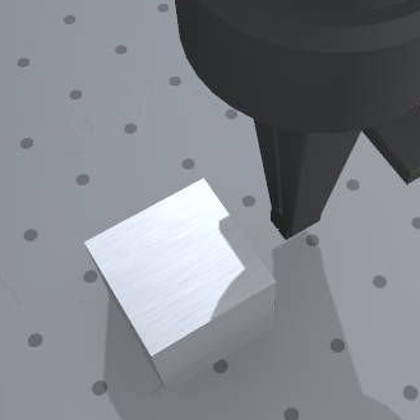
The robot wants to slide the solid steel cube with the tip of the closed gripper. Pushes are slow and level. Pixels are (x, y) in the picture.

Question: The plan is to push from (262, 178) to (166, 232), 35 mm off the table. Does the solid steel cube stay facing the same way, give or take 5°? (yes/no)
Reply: no
